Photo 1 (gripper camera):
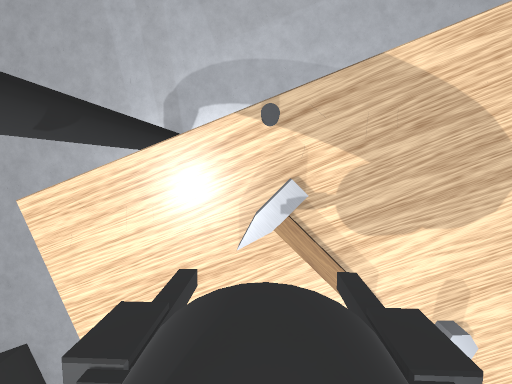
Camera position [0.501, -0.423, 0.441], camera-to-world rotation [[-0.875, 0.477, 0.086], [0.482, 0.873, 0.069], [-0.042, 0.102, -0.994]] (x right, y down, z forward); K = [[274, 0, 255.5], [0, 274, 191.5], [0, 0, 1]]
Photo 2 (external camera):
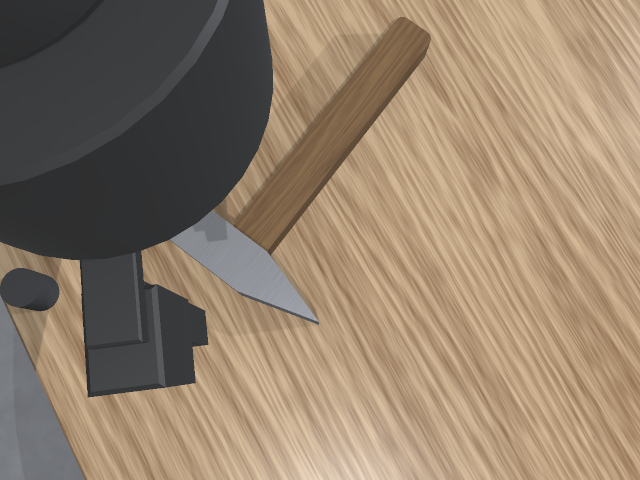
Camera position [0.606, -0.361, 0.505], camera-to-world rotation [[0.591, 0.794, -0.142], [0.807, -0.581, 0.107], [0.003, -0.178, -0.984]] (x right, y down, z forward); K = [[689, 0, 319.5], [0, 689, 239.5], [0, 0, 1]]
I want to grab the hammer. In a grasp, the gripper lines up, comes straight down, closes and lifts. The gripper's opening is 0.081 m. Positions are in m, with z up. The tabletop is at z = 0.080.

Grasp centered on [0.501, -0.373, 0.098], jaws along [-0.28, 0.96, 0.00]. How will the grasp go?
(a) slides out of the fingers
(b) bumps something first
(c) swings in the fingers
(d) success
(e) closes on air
d
